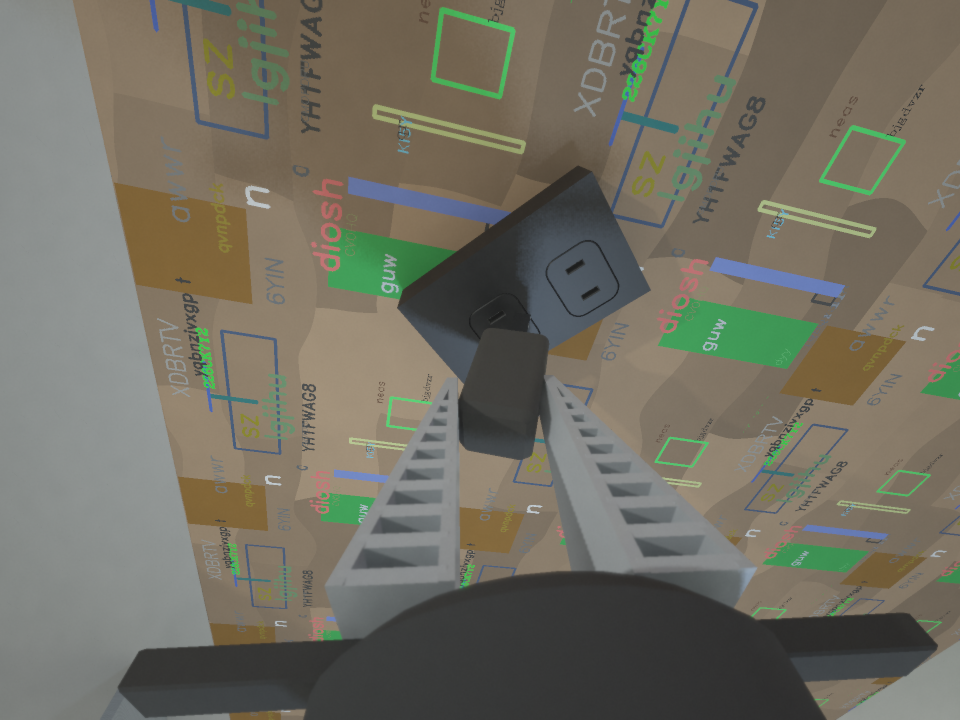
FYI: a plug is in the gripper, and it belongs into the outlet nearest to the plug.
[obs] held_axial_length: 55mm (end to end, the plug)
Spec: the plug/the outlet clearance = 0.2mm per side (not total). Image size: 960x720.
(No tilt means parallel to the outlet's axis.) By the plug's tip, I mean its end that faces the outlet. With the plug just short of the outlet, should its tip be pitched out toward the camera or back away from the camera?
Back away from the camera
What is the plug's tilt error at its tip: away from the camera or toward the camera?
The tip is off by 7° toward the camera.
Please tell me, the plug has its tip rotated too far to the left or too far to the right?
Too far to the right.
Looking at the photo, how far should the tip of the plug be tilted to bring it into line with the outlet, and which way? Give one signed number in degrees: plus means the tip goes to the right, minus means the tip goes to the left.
-18°
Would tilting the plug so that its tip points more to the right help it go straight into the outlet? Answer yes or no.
no
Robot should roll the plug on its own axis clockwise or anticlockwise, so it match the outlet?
anticlockwise
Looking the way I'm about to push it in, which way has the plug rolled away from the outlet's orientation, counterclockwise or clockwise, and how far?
Clockwise, 35°.
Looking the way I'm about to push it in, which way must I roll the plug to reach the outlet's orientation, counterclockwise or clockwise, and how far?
Counterclockwise, 35°.
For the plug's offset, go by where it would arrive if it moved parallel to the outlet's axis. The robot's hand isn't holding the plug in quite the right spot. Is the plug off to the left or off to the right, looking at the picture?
It's off to the right.
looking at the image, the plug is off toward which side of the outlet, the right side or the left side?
the right side
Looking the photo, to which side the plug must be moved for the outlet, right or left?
Left
